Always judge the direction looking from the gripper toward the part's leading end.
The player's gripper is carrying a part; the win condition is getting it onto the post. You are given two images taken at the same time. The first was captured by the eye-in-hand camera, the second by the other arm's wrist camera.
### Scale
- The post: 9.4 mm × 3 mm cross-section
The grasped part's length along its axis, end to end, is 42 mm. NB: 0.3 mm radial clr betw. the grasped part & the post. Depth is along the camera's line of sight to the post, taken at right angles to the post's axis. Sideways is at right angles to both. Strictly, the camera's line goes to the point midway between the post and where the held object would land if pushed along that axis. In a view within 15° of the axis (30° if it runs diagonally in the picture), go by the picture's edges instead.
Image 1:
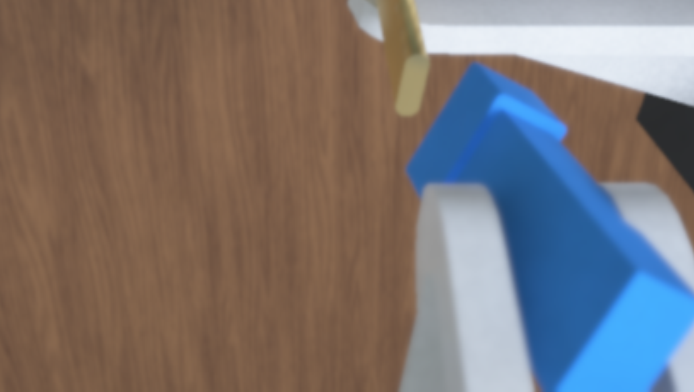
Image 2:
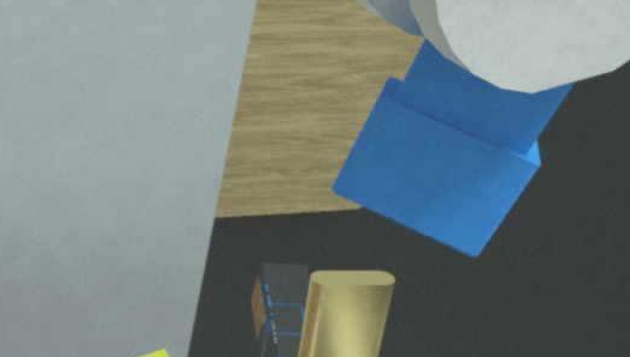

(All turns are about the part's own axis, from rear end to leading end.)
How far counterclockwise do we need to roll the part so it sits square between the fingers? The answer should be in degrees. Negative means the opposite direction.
+30
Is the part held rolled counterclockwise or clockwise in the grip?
clockwise
